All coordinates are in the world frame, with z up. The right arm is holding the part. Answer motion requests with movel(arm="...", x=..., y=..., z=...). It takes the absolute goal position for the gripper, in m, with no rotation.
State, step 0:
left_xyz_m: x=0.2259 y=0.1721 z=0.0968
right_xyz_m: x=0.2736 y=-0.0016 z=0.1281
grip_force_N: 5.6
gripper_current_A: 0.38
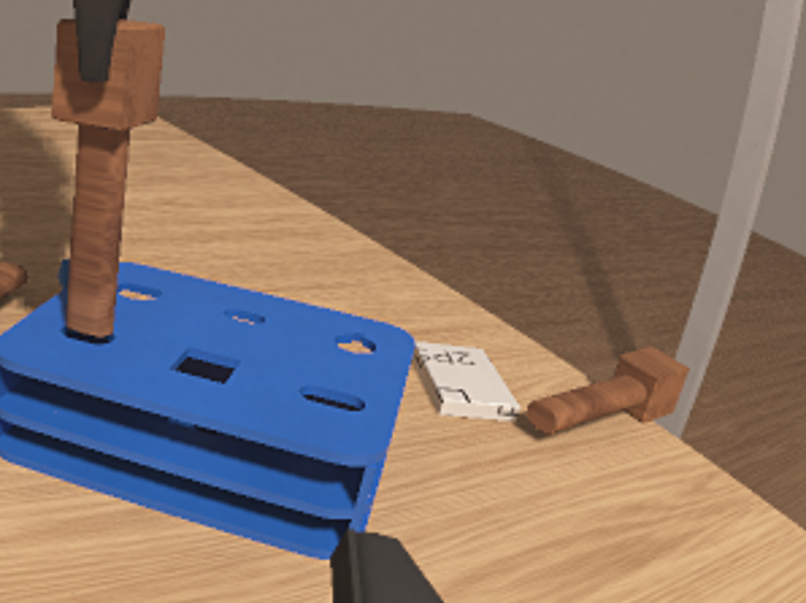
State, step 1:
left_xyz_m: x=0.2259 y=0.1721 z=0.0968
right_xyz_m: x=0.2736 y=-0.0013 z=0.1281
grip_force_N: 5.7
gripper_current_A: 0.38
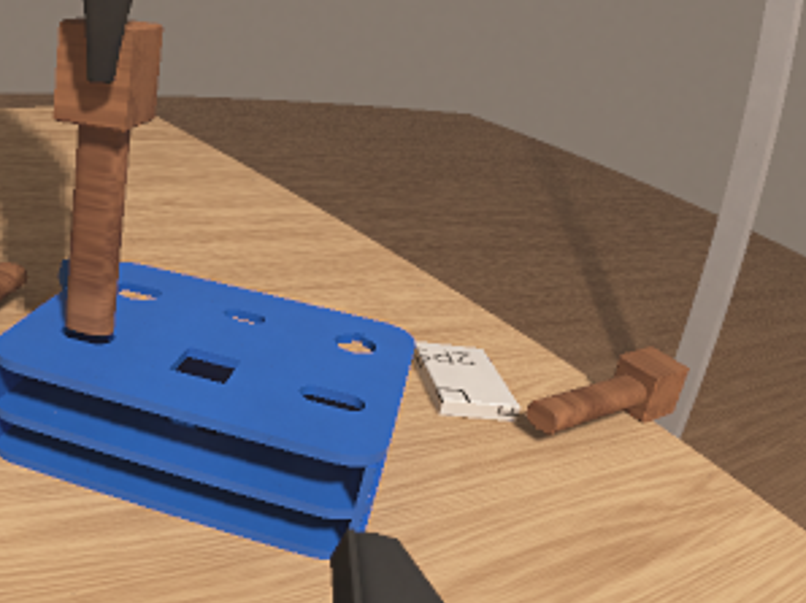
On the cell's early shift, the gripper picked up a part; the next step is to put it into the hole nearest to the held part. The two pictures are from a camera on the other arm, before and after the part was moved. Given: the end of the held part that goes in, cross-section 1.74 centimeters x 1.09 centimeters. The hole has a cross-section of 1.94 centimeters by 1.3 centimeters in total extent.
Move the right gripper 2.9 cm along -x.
movel(arm="right", x=0.2446, y=-0.0013, z=0.1281)
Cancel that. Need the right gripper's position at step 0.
x=0.2736 y=-0.0016 z=0.1281
